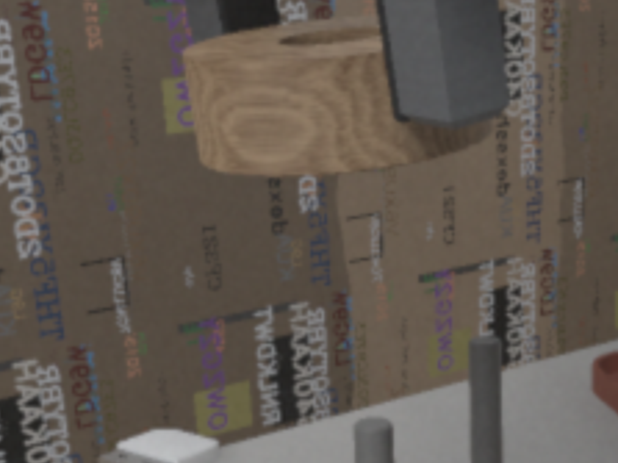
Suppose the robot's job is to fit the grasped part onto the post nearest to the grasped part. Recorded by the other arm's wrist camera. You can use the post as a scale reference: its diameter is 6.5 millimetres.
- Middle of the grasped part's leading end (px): [347, 142]
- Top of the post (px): [372, 422]
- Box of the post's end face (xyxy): [355, 417, 390, 428]
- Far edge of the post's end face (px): [372, 417]
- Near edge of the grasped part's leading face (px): [349, 173]
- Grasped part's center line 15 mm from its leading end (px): [335, 39]
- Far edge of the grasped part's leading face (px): [346, 116]
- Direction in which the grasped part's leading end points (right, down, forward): [0.09, 0.88, 0.46]
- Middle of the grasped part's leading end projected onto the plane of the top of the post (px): [361, 412]

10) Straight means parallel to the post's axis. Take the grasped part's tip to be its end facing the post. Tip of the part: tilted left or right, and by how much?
Right by 4°

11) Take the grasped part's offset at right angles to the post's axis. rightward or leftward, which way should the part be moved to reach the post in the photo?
rightward

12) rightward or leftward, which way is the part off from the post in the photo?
leftward

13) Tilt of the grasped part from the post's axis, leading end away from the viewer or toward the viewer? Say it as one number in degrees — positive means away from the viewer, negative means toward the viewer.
+3

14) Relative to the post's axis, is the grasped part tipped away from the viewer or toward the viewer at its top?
Toward

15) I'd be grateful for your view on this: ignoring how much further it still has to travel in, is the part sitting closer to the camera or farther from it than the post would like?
farther

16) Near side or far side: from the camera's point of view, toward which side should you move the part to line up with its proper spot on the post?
Near side
